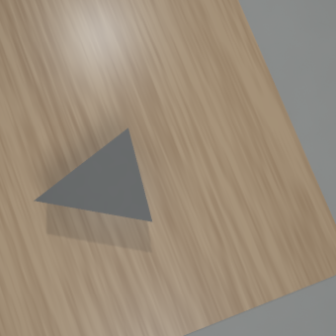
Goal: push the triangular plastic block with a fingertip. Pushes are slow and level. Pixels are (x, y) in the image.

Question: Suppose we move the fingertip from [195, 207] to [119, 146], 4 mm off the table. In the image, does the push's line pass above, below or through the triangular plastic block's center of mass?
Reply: Above it

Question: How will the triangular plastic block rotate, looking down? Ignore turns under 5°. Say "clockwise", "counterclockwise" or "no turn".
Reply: counterclockwise
